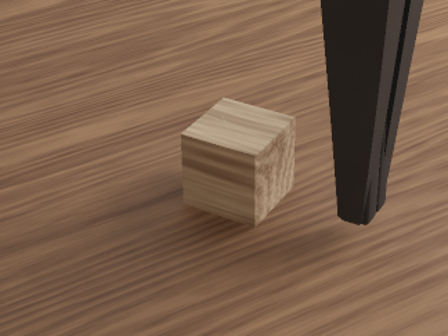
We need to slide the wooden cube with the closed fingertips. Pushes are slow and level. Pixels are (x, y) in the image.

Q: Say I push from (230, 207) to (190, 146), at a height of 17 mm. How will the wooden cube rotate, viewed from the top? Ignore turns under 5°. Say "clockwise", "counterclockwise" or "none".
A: clockwise
